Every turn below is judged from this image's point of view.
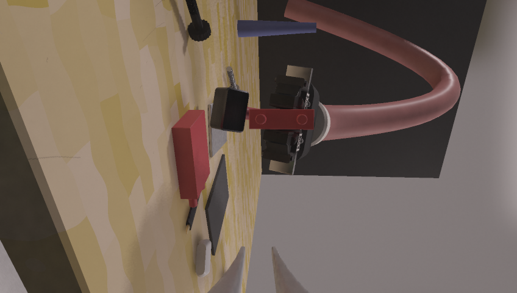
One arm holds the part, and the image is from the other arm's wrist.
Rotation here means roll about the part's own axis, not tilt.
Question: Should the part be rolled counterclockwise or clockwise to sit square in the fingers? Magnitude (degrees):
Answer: Clockwise, 10°
